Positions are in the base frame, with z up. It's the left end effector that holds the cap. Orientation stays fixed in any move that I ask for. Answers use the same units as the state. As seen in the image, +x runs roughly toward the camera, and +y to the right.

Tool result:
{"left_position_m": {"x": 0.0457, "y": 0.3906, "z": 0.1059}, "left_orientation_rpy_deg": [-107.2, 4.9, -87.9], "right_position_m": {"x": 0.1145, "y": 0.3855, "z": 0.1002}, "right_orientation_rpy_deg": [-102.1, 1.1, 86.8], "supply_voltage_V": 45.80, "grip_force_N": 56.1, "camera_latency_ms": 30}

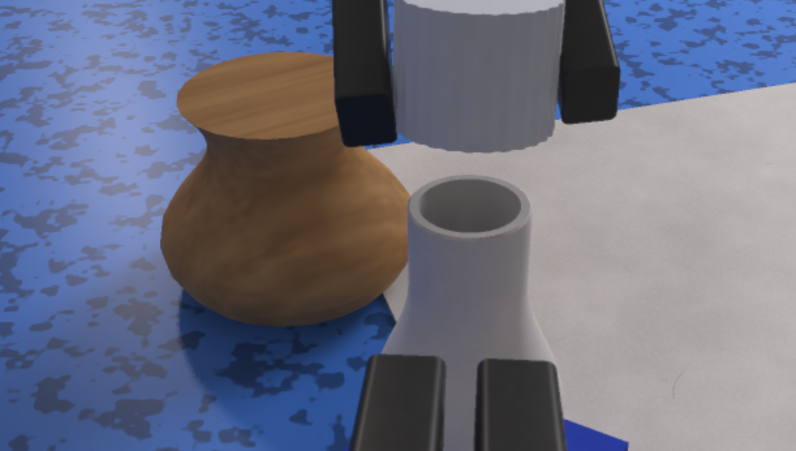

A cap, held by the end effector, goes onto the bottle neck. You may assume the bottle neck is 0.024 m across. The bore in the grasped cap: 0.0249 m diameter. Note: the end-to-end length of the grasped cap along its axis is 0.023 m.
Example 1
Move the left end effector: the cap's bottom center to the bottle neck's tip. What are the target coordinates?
{"x": 0.0417, "y": 0.3904, "z": 0.0869}
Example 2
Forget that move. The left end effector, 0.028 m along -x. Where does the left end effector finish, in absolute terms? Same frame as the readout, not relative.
{"x": 0.0177, "y": 0.3906, "z": 0.1059}
